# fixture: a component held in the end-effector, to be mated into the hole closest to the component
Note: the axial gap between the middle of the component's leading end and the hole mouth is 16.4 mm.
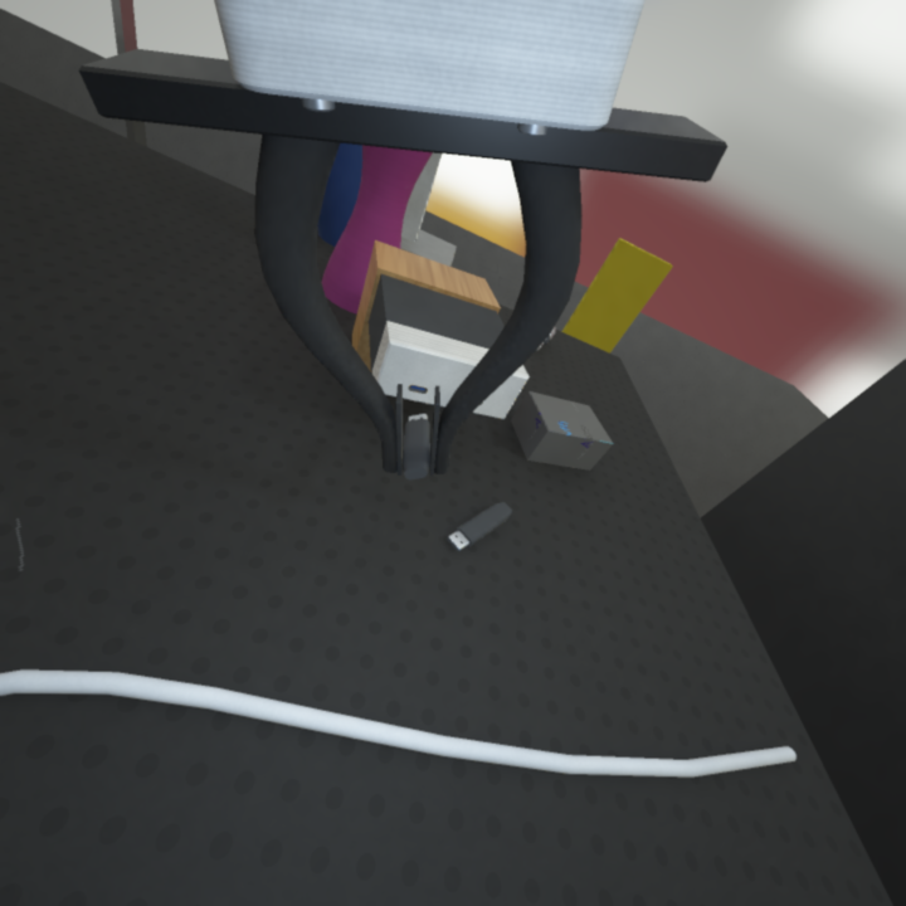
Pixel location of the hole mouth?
(418, 389)

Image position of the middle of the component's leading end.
(417, 417)

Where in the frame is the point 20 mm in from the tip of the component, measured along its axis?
(416, 441)

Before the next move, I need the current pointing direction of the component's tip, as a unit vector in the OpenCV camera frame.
[-0.06, -0.55, 0.83]

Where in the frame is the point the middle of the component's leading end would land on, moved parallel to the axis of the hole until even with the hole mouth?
(413, 394)

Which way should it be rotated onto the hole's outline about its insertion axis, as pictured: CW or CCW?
CW

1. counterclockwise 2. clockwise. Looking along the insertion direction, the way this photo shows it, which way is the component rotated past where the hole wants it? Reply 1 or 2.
1

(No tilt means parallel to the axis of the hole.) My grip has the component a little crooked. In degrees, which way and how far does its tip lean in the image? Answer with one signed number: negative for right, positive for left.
-5°

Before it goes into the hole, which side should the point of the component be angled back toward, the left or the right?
It should be angled back toward the left.

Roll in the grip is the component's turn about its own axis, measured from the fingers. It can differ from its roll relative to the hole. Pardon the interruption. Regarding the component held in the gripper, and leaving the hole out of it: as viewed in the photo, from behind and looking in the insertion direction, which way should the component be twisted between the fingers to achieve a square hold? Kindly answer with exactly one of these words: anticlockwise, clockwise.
clockwise

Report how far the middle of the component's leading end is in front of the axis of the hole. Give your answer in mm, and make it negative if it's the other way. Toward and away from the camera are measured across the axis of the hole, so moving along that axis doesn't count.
-2.7

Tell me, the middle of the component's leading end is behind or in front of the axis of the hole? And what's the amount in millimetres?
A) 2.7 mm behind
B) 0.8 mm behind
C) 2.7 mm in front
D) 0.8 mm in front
A

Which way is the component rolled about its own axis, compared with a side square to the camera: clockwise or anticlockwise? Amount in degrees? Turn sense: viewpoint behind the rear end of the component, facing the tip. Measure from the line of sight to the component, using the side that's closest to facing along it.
anticlockwise, 15°

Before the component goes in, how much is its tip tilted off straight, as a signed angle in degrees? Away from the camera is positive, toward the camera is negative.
+13°

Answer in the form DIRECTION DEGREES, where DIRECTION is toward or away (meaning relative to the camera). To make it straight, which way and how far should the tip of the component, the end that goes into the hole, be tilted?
toward 13
